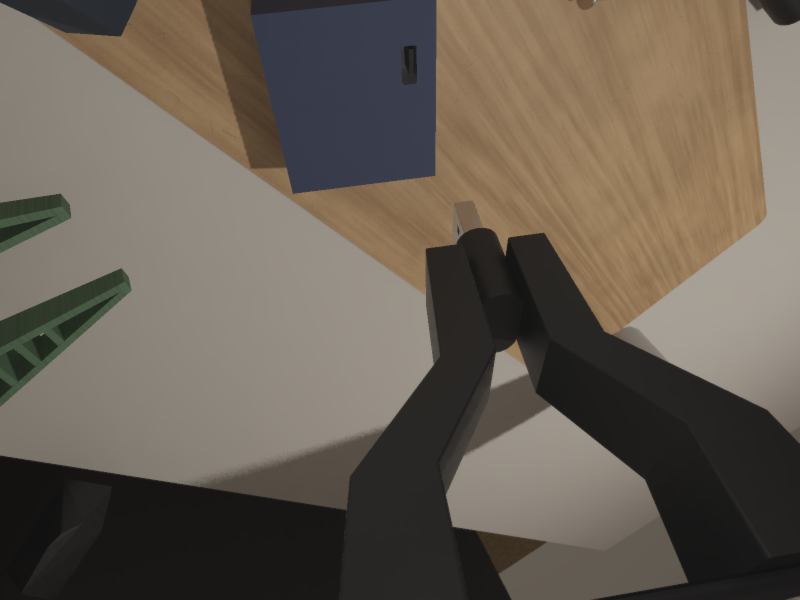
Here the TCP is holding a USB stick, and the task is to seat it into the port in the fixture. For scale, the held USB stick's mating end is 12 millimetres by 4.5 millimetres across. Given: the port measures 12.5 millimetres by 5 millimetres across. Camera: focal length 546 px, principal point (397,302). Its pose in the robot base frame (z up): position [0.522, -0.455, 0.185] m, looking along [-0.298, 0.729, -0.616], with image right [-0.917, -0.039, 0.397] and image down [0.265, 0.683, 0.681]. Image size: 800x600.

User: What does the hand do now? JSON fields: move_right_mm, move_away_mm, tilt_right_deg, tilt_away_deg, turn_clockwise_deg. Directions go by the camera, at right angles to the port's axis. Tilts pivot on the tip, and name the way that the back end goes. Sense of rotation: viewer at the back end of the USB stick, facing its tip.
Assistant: {"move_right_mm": 0.0, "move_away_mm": 0.0, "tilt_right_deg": 0, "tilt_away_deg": 0, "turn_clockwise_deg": 0}
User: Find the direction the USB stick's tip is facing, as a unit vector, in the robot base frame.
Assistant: [-0.26, -0.02, -0.97]
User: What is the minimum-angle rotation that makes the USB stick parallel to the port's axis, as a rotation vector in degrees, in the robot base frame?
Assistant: [0, 0, 0]
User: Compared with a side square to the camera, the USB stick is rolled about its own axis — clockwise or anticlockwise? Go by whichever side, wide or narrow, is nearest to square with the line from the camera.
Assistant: Clockwise
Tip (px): (462,221)
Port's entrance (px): (409,65)
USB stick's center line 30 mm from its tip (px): (496,323)
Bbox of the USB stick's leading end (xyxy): [451, 199, 473, 242]
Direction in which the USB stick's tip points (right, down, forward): [-0.14, -0.74, 0.65]
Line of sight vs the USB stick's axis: 42.8°
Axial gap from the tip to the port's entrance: 77 mm
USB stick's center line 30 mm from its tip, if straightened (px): (496,323)
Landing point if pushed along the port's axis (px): (409,65)
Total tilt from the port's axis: 0.0°
